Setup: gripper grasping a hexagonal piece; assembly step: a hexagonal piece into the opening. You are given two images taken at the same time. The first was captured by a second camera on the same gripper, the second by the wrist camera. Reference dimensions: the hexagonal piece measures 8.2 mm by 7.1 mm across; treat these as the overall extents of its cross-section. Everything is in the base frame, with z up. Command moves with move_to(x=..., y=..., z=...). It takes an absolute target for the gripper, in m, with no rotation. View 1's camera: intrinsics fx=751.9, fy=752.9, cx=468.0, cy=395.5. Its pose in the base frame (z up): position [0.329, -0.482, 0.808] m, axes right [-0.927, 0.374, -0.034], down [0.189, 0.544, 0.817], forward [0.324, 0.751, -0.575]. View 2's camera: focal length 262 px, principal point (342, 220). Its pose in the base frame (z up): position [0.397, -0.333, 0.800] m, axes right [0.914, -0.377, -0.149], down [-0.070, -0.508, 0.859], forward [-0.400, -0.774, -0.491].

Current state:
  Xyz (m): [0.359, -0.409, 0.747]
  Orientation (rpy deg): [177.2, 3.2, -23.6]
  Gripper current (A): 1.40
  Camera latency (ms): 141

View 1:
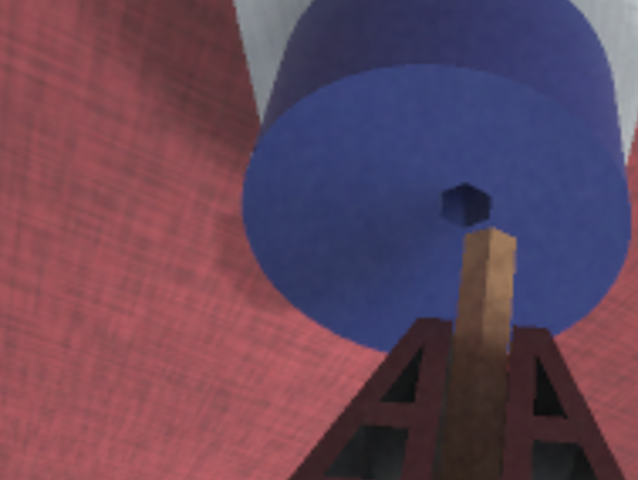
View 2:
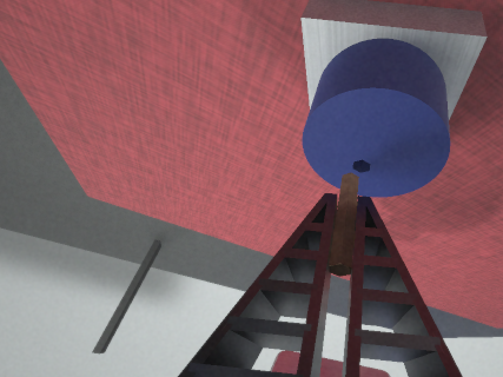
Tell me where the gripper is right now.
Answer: [0.359, -0.409, 0.747]
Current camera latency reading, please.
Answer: 141 ms
